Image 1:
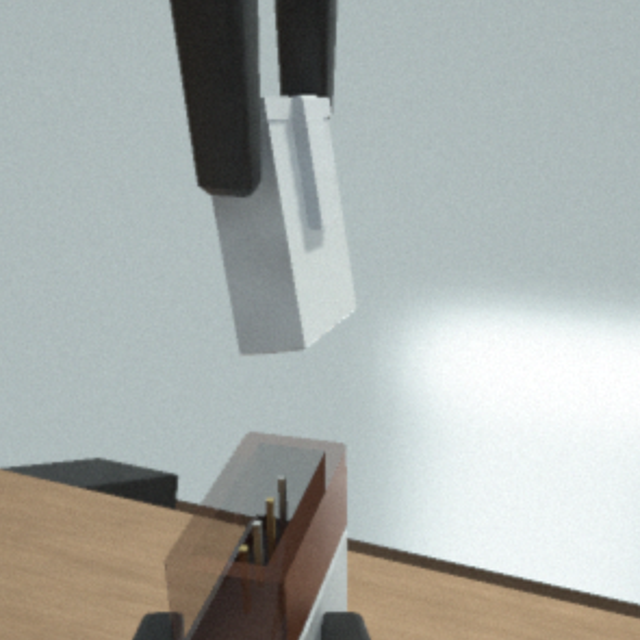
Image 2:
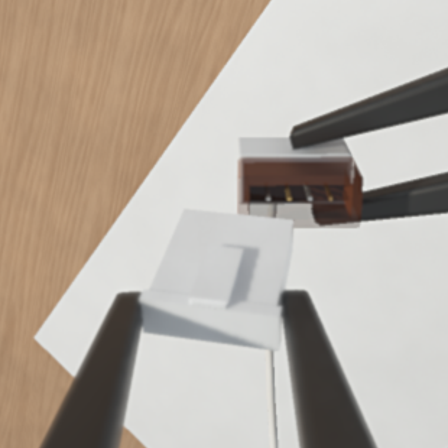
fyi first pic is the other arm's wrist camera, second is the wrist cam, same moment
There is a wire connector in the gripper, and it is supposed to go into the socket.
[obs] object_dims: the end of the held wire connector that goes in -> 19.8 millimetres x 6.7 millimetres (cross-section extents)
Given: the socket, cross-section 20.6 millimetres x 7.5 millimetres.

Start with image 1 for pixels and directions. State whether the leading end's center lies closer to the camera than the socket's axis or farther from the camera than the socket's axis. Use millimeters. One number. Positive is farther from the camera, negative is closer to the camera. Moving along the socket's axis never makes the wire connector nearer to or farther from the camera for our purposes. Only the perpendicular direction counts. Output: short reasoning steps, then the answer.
Image 1: leading end at (303, 332), socket at (262, 498)
Image 2: leading end at (238, 228), socket at (300, 202)
Let g be the gap along the axis, d the offset away from image 1's camera, and s the offset to the right in image 1
s ≈ 4.8 mm
In image 1 it looks 17.0 mm out along the axis: 0.83 g + 0.56 d - 0.02 s = 17.0
In image 2 it looks -11.9 mm across the axis (right is positive): -1.0 d - 0.06 s = -11.9
Solving: g = 12.8 mm, d = 11.6 mm
Answer: 11.6
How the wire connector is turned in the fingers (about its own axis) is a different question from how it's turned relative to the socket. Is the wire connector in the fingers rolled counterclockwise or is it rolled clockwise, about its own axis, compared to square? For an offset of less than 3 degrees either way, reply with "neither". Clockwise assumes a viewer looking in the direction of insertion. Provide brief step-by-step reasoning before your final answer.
Across its leading end, its midline runs from (273, 335) to (333, 328)
Square in the fingers, that would run from (273, 335) to (333, 329)
So it's rolled about 1° counterclockwise
Answer: neither
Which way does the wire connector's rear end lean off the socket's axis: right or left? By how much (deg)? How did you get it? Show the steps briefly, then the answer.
Leading end at (303, 332)
20 mm back along its center line: (271, 137)
If it were straight, that would be at (297, 141)
The difference has a component of 25.9 px left
At about 10.26 px/mm, that's 25.9 / 10.26 = 2.5 mm
Its rear end leans asin(2.5 / 20) = 7° that way, so its leading end points right
Answer: Left, 7 degrees
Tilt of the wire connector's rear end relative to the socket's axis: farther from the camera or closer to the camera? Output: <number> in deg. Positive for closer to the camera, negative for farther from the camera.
-15
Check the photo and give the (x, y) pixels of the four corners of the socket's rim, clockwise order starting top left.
(259, 442), (325, 450), (267, 566), (190, 554)
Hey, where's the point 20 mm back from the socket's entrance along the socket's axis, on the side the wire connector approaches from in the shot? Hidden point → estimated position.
(253, 315)
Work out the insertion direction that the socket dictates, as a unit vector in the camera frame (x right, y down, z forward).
[0.02, 0.88, 0.47]
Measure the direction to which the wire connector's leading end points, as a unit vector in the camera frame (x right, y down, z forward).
[0.16, 0.96, 0.23]
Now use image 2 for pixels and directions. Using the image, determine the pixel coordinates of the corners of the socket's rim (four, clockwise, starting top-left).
(249, 185), (352, 184), (350, 218), (248, 219)
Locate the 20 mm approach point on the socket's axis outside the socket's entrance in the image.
(313, 252)
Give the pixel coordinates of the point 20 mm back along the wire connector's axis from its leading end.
(214, 309)
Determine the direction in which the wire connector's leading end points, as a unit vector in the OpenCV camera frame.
[0.17, -0.48, 0.86]
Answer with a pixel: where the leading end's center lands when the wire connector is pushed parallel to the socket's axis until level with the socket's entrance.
(237, 198)
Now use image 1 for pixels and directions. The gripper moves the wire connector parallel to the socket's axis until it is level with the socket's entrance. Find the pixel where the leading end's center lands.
(306, 437)
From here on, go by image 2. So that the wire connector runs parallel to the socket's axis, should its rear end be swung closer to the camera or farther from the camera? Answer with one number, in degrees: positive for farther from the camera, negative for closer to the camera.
-10
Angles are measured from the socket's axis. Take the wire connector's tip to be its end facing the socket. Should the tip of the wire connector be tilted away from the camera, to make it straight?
Yes
